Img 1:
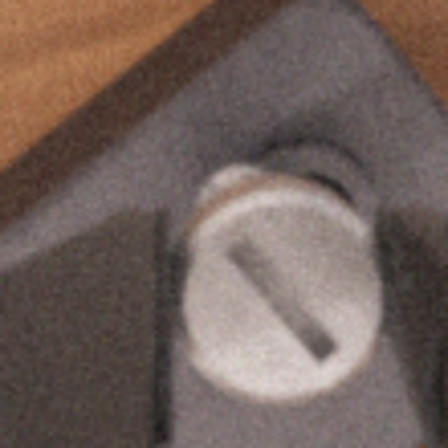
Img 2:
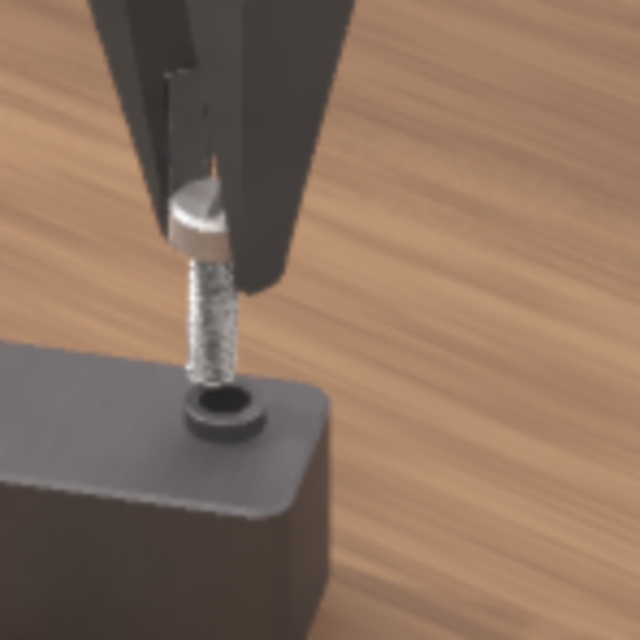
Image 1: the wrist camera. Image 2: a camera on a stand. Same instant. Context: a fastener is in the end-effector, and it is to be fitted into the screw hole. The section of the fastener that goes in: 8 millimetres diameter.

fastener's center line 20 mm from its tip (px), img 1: x=265, y=262
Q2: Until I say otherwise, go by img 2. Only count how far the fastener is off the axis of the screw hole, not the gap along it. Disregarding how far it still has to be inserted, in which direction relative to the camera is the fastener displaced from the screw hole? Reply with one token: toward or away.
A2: away
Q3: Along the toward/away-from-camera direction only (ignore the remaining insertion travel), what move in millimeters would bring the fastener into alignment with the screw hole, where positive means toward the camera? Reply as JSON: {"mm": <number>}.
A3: {"mm": 5.4}
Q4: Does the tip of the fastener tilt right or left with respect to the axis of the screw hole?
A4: left
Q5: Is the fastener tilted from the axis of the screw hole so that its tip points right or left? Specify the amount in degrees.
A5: 3° left
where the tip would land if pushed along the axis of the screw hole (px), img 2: x=210, y=381
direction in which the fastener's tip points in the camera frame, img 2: [-0.08, 0.74, 0.67]
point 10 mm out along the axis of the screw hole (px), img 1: x=318, y=252
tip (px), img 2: x=210, y=373
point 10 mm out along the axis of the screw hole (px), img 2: x=224, y=347
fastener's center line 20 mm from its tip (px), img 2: x=215, y=267
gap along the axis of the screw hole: 1.5 mm
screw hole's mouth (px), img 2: x=225, y=399
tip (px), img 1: x=242, y=211
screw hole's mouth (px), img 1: x=307, y=222
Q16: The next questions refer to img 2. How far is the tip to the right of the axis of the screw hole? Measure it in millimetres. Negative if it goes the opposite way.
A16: -2.3
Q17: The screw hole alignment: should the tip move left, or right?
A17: right
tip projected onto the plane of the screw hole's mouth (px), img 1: x=241, y=206
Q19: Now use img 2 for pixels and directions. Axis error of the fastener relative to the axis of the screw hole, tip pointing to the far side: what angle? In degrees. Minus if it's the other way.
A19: 0
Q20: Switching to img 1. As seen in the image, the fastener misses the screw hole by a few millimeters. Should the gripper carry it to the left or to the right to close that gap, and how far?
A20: To the right, 5.7 mm
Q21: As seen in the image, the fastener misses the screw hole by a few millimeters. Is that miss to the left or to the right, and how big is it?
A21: To the left, 5.7 mm
